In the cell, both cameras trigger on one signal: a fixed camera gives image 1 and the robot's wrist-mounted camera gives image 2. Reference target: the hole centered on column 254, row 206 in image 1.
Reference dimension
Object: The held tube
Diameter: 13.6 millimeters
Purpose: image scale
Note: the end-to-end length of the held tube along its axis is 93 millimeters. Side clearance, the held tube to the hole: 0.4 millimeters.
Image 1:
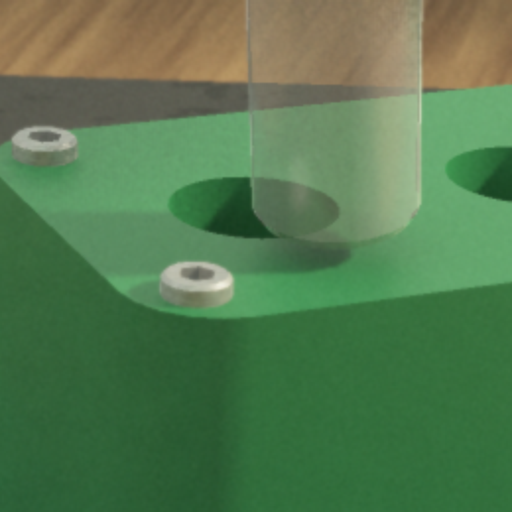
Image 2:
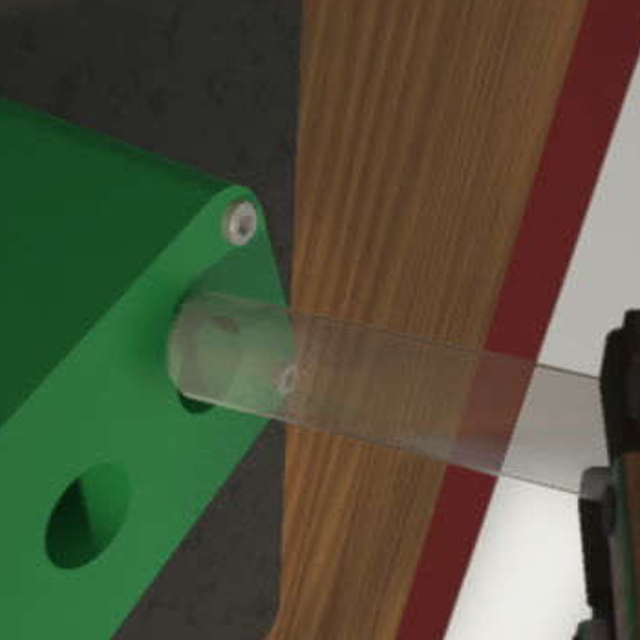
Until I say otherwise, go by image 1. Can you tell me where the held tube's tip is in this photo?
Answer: (336, 212)
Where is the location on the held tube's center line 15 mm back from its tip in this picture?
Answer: (334, 38)
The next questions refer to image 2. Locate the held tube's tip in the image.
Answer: (196, 343)
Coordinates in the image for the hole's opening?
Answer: (211, 365)
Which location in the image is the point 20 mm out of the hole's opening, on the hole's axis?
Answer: (337, 418)
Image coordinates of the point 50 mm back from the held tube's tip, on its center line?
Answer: (581, 434)
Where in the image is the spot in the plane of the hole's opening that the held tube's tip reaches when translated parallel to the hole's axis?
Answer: (179, 336)
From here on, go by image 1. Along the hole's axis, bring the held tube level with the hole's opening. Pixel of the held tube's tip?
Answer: (334, 242)
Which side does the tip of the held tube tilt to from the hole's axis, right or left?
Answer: Right
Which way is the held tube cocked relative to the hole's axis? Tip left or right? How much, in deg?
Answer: Right, 4°
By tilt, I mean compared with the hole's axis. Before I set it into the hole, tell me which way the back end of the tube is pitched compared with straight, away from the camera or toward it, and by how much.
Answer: Toward the camera by 8°
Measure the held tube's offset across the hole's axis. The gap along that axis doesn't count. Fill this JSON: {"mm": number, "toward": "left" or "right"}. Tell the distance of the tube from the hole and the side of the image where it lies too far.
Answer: {"mm": 6.8, "toward": "right"}
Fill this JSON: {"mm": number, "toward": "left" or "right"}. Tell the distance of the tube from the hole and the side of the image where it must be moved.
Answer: {"mm": 6.8, "toward": "left"}
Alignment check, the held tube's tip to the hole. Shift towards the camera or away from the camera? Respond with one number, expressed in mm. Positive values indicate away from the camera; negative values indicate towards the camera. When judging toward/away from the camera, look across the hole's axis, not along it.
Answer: 7.0
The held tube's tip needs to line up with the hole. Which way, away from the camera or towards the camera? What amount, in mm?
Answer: Away, 7.0 mm
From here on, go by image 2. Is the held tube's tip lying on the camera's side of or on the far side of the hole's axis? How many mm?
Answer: Camera's side, 9.5 mm
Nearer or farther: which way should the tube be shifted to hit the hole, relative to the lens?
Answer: Farther
